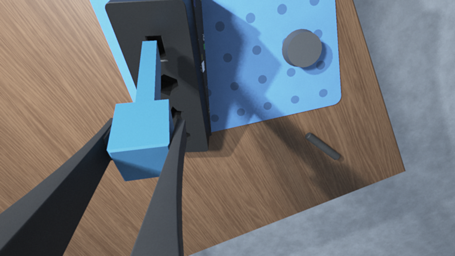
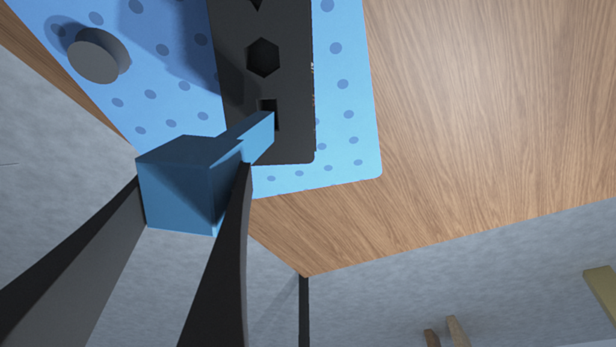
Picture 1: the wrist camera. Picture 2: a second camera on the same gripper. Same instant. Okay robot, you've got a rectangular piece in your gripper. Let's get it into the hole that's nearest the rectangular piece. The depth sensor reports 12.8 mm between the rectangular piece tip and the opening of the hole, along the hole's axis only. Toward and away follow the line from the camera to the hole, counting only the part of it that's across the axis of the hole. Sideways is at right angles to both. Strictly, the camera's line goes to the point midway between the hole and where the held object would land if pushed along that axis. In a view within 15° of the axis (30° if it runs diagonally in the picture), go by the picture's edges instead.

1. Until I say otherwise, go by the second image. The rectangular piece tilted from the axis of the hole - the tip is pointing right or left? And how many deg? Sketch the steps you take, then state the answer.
Tip at (266, 125)
50 mm back along its center line: (239, 148)
If it were straight, that would be at (255, 152)
The difference has a component of 17.1 px left
At about 1.89 px/mm, that's 17.1 / 1.89 = 9.0 mm
Its rear end leans asin(9.0 / 50) = 10° that way, so its tip points right
=> 10° right
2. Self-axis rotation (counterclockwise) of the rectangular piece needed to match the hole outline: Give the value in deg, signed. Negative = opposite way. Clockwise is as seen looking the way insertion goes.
4
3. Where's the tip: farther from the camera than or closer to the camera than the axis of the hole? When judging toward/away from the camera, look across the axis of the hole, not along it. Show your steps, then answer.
The second image: tip at (266, 125), hole at (267, 115)
The first image: tip at (152, 52), hole at (156, 49)
Let g be the gap along the axis, d the offset away from the second image's camera, and s the offset to the right in the second image
s ≈ 2.0 mm
In the second image it looks 6.8 mm out along the axis: 0.28 g + 0.96 d - 0.01 s = 6.8
In the first image it looks 3.9 mm out along the axis: 0.51 g - 0.85 d + 0.11 s = 3.9
Solving: g = 12.8 mm, d = 3.4 mm
=> Farther
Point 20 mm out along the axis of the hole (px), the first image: (151, 60)
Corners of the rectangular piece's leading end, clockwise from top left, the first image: (144, 41), (155, 41), (159, 61), (149, 62)
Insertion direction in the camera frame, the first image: [0.00, -0.71, 0.70]
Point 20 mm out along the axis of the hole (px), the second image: (264, 123)
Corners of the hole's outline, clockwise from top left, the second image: (257, 100), (275, 99), (278, 129), (260, 130)
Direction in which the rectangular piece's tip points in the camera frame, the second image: [0.18, -0.38, 0.91]
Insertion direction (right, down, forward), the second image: [0.00, -0.43, 0.90]
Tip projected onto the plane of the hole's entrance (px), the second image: (268, 120)
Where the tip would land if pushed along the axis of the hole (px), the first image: (155, 44)
